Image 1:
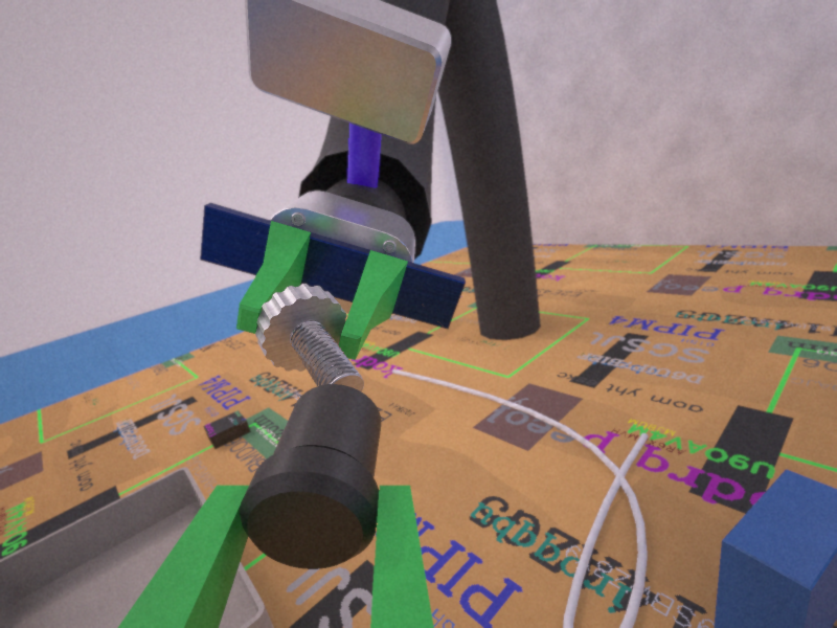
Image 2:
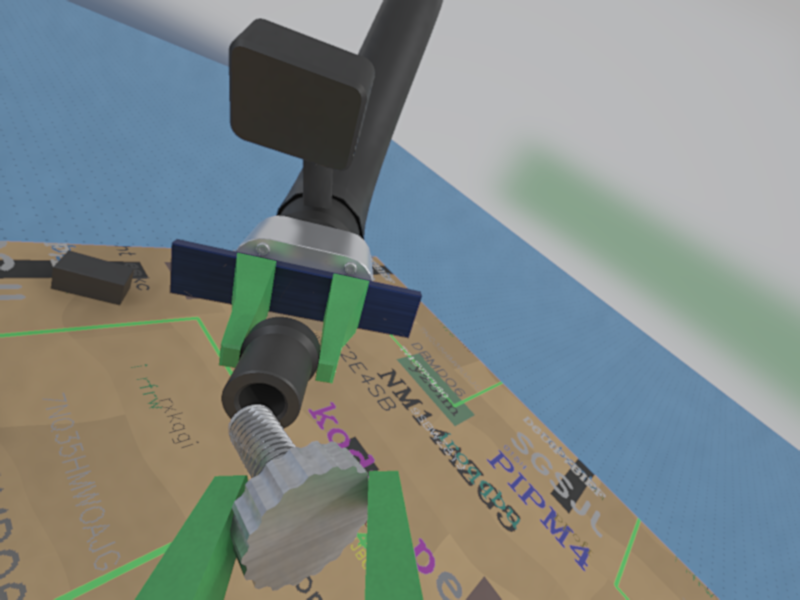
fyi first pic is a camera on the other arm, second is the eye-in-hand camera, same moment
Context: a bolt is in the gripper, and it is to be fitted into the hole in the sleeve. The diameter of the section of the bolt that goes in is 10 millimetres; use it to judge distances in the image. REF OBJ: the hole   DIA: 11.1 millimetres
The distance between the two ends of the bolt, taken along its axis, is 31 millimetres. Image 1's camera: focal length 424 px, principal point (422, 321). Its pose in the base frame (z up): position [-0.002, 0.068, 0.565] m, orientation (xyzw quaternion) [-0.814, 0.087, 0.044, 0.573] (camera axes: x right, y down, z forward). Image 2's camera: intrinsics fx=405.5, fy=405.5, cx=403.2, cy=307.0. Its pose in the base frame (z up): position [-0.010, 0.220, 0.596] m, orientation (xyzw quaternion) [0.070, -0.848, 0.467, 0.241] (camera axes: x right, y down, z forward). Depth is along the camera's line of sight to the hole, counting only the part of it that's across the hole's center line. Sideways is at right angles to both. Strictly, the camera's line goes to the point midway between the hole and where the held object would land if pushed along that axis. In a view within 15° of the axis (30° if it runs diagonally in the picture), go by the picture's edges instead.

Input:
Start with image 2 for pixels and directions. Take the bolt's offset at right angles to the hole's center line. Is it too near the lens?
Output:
Yes
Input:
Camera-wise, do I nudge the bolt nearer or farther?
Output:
farther
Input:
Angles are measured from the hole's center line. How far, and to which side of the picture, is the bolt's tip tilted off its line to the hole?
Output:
31° to the left
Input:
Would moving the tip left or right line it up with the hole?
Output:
Right
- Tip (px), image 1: (345, 391)
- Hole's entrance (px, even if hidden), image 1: (337, 419)
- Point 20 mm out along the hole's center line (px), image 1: (351, 369)
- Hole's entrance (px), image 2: (261, 403)
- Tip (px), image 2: (249, 423)
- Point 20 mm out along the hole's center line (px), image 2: (234, 468)
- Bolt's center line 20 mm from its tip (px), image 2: (287, 482)
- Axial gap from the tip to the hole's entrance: 9 mm
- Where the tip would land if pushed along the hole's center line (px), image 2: (260, 399)
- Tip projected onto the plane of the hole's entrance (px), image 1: (339, 414)
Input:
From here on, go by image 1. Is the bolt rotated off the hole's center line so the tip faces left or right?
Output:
Right
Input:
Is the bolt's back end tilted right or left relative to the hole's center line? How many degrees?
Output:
35° left
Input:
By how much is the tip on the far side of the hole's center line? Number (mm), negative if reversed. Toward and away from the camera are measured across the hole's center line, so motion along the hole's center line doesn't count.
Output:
-1
